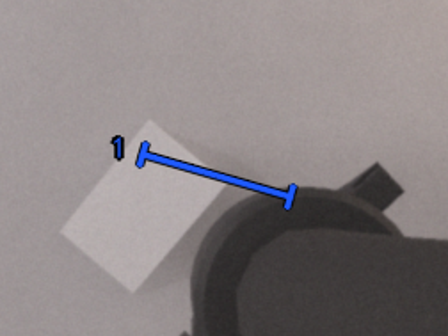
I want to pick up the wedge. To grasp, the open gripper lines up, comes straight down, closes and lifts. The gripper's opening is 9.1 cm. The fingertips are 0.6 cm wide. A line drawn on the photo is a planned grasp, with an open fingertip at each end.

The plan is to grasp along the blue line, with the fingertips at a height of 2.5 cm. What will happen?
A finger hits the wedge on the way in.
